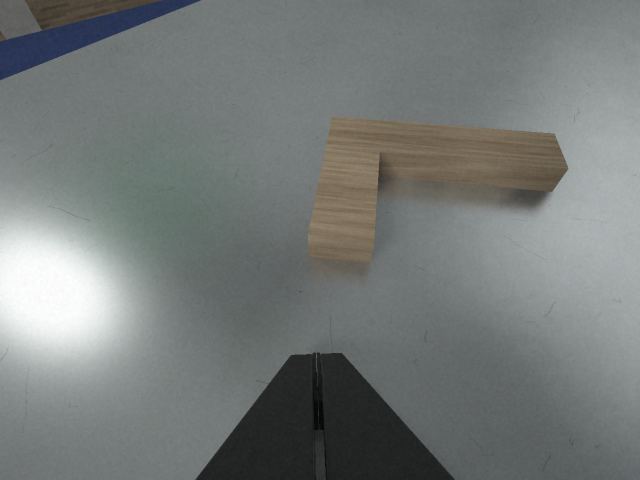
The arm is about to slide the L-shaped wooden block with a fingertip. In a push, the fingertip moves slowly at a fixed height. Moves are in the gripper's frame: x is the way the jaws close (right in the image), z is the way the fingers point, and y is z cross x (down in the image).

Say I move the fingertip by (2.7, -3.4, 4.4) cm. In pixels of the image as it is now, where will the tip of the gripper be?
(377, 228)

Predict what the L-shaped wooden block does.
It slides along with almost no turn.
